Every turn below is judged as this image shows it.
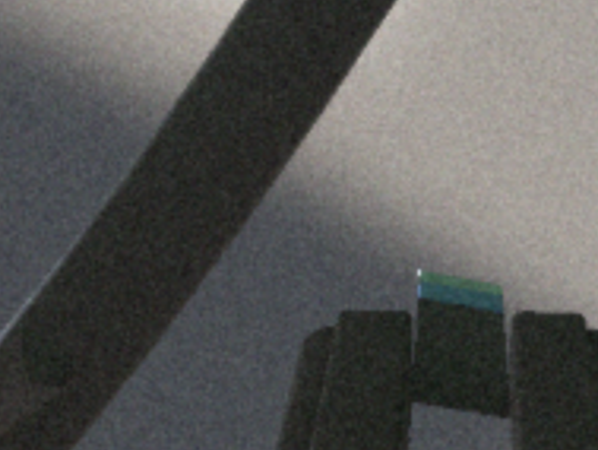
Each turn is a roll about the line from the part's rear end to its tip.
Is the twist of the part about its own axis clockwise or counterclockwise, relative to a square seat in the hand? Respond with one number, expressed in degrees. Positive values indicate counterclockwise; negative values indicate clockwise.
-11
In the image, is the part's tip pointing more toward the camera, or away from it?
away
